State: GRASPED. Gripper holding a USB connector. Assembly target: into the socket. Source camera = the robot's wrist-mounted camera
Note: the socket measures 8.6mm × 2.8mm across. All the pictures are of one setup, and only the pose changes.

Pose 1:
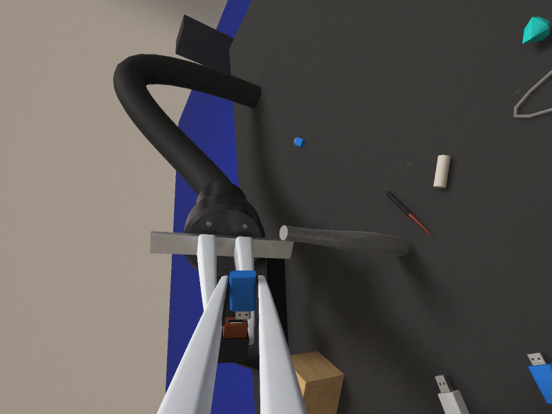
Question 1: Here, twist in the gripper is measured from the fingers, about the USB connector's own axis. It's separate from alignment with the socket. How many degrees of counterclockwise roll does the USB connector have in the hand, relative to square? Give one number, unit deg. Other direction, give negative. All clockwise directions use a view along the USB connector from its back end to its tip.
0
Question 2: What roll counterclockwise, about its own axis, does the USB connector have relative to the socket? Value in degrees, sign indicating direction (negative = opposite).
-8
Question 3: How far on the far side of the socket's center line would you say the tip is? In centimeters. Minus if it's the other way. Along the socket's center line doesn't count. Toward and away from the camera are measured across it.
0.03
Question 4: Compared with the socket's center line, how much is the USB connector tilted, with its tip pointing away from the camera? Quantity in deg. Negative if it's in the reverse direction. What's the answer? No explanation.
1
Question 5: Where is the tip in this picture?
(243, 318)
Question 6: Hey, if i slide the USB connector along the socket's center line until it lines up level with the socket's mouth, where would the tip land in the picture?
(242, 321)
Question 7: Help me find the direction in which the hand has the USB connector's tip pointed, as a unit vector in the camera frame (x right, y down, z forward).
[-0.03, 0.95, 0.31]

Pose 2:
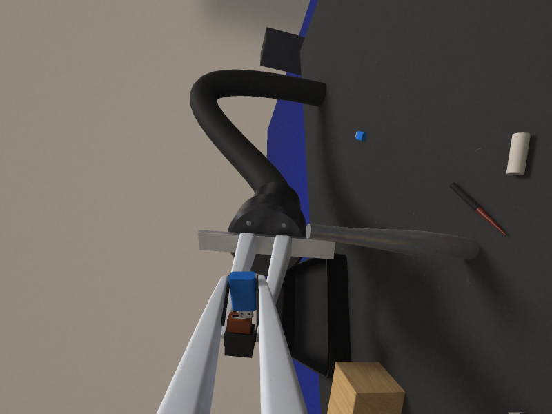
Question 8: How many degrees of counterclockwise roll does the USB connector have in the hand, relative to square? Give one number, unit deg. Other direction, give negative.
-8
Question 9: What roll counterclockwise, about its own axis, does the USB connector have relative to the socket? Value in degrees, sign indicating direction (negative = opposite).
1
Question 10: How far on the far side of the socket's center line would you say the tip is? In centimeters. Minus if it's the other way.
-0.18
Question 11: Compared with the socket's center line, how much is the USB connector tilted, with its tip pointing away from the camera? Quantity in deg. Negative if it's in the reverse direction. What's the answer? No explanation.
5
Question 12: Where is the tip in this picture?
(246, 316)
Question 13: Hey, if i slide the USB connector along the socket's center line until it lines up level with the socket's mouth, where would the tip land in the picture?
(246, 318)
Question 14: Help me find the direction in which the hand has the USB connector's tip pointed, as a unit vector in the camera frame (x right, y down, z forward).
[0.04, 0.92, 0.40]

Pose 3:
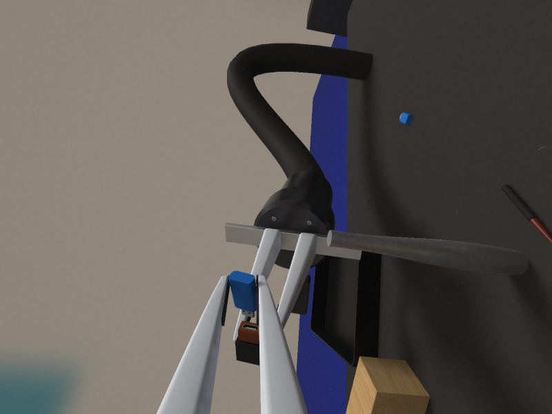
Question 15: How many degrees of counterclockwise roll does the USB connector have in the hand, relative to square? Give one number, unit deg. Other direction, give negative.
-28
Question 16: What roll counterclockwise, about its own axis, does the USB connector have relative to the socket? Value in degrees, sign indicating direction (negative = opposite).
-11
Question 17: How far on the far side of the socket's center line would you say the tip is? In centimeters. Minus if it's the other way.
0.10
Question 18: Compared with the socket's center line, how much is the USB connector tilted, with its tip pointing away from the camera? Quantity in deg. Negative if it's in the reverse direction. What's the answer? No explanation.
3
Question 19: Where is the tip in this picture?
(248, 314)
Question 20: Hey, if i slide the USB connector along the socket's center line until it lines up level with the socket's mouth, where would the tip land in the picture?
(248, 326)
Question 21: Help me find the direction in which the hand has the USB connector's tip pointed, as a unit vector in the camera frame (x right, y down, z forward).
[0.08, 0.88, 0.47]
